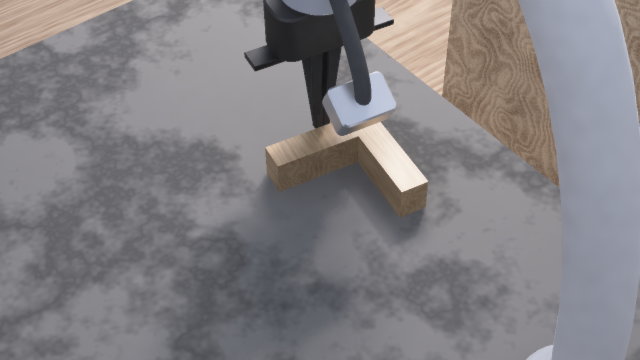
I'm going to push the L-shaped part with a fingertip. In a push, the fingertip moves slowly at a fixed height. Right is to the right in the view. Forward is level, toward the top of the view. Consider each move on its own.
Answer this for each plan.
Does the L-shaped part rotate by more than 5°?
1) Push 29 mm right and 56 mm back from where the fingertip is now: No.
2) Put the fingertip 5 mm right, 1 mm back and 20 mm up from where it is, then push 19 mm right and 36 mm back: No.
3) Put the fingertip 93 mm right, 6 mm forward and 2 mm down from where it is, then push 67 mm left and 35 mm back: Yes.
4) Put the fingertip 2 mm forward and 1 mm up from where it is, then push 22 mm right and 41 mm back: No.
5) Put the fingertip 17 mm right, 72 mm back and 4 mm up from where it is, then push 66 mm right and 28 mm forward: Yes.
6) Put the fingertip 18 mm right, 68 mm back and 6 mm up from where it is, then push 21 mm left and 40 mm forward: Yes.
